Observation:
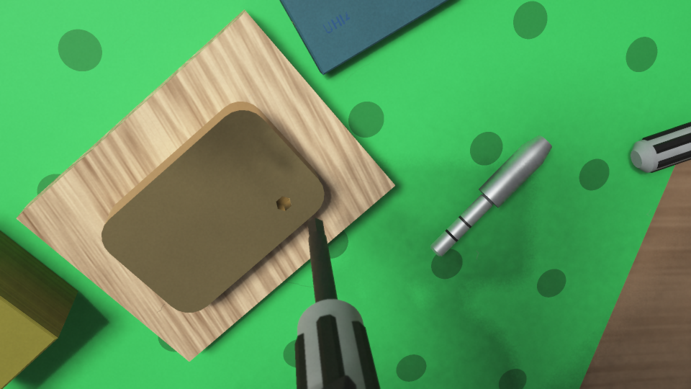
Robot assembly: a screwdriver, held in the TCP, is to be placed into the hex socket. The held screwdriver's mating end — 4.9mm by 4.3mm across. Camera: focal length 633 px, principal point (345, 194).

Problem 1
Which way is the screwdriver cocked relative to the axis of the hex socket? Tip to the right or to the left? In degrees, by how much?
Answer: Right, 5°
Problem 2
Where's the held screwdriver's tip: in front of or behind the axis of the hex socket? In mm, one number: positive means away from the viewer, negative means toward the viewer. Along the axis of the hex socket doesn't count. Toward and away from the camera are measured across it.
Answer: -2.9
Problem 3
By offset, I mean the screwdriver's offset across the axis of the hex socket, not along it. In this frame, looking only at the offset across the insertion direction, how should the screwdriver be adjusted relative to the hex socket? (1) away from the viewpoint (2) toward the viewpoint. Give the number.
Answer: 1
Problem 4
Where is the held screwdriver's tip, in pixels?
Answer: (315, 225)
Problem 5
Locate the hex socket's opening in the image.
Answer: (283, 203)
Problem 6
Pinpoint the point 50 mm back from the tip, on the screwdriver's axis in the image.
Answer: (328, 315)
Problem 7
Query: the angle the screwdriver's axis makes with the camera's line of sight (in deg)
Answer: 22°
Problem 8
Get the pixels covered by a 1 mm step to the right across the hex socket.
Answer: 3.0
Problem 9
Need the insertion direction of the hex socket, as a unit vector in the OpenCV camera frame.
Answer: [-0.19, -0.32, 0.93]
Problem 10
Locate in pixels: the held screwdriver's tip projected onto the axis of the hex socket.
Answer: (295, 242)
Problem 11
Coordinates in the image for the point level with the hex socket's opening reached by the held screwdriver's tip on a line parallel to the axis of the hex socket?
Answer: (300, 188)
